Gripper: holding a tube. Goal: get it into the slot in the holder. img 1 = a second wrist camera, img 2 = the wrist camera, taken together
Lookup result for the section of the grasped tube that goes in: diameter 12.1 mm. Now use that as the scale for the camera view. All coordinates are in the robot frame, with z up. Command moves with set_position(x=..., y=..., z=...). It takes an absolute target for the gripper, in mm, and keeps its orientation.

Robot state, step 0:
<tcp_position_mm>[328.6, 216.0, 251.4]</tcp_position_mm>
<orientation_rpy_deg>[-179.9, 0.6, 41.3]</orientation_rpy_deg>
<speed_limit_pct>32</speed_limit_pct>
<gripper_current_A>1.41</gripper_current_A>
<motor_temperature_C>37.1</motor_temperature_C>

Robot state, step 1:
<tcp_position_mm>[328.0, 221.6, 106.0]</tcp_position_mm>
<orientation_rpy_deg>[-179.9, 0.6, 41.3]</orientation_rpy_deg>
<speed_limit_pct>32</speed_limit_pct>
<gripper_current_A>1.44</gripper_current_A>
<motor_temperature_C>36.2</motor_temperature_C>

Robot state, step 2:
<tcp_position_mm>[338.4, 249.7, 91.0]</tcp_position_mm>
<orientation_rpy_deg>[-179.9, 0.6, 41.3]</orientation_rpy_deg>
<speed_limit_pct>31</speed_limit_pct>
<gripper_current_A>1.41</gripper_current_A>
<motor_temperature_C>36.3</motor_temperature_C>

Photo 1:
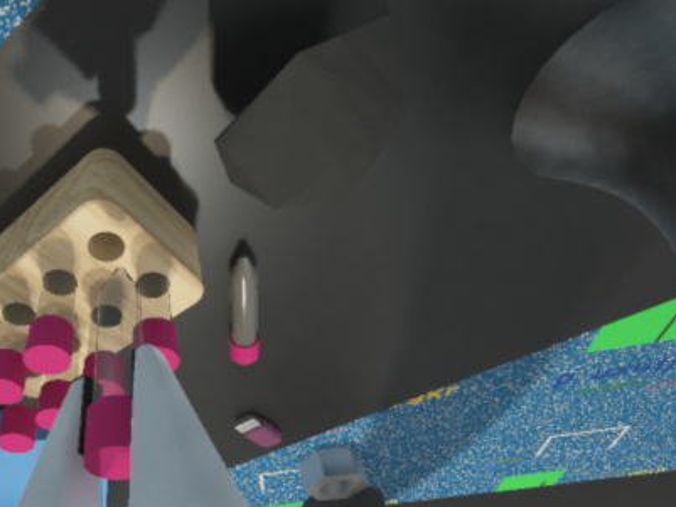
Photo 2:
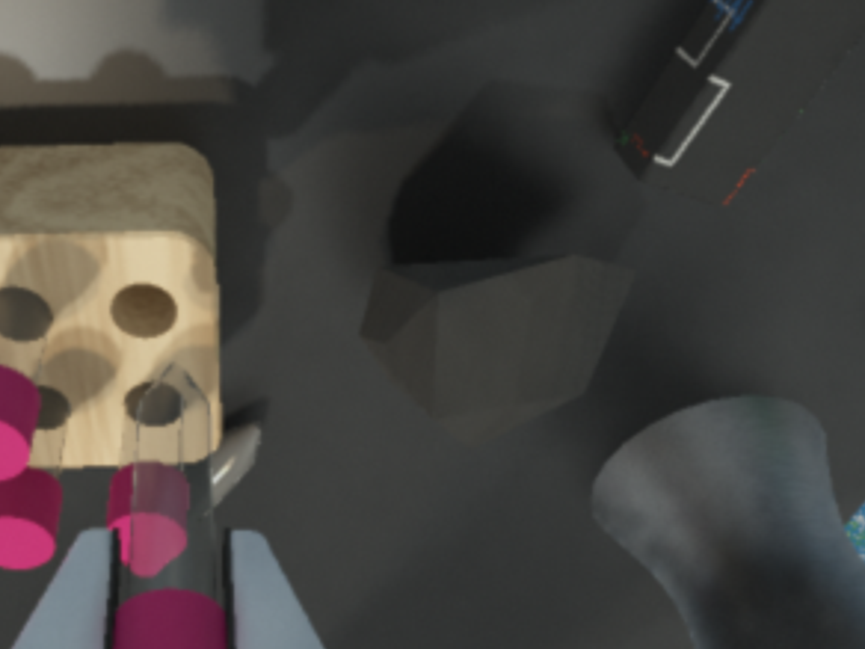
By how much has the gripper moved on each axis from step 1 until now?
[10.4, 28.1, -15.0]
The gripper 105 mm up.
set_position(x=338.4, y=249.7, z=196.0)
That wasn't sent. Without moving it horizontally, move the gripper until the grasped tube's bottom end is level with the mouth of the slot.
set_position(x=338.4, y=249.7, z=74.6)
